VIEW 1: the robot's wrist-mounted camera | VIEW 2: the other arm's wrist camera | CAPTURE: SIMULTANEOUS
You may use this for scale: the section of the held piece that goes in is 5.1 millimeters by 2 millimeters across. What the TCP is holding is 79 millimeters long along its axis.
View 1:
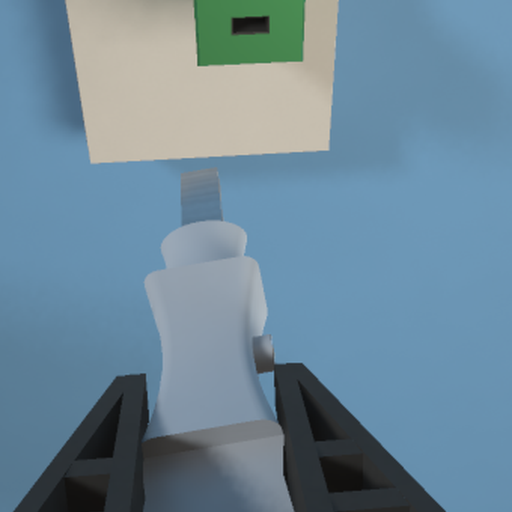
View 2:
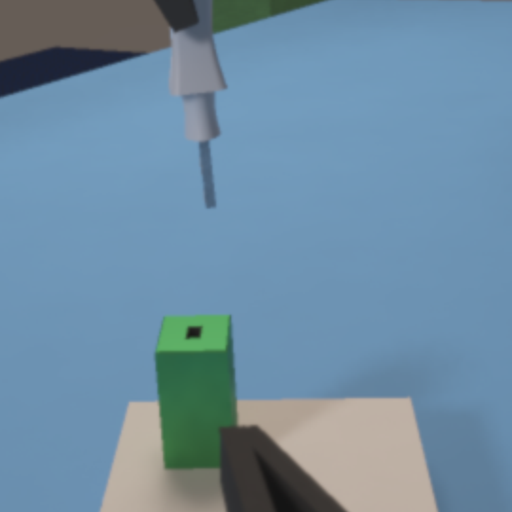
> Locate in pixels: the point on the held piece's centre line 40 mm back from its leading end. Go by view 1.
(214, 419)
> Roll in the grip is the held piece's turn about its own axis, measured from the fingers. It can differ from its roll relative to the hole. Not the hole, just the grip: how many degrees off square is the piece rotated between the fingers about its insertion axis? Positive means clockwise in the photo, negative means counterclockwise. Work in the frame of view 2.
-8°
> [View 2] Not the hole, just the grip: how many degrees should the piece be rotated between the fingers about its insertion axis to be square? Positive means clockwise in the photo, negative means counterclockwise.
8°
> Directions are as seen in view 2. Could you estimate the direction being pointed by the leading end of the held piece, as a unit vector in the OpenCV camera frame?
[0.12, 0.96, 0.24]
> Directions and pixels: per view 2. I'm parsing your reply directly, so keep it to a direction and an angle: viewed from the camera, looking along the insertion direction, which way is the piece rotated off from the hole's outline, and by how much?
counterclockwise 8°
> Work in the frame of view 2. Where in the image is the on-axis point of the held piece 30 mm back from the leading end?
(193, 53)
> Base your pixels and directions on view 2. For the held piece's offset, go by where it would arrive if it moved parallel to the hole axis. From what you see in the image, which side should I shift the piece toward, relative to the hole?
The left
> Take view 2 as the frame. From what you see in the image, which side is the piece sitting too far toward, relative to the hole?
The right
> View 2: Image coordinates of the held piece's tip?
(210, 204)
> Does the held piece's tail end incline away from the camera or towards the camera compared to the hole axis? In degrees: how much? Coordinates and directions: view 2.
0 degrees
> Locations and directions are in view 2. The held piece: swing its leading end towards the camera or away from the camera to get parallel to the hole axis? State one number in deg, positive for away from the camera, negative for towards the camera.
0
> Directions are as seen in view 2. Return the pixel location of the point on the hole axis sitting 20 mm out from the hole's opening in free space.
(187, 243)
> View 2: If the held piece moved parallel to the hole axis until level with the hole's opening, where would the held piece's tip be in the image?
(220, 352)
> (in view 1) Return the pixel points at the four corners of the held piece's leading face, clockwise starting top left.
(180, 173), (217, 166), (219, 178), (183, 184)
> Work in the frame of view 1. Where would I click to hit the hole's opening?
(250, 25)
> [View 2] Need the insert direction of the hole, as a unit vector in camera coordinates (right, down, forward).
[0.08, 0.97, 0.25]
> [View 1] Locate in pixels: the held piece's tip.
(200, 175)
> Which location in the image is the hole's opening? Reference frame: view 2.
(194, 332)
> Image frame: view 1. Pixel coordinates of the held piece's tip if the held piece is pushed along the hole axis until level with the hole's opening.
(193, 60)
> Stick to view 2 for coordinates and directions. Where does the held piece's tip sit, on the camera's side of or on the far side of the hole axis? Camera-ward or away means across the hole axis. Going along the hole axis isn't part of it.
camera's side
